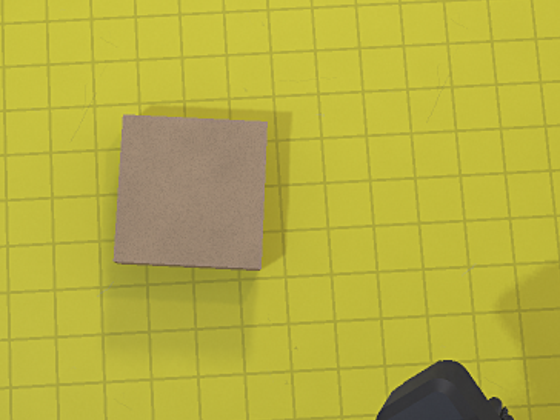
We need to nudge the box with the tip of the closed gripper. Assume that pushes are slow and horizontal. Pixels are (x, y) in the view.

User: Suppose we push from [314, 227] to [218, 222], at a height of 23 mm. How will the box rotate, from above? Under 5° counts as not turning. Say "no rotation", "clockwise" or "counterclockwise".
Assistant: clockwise
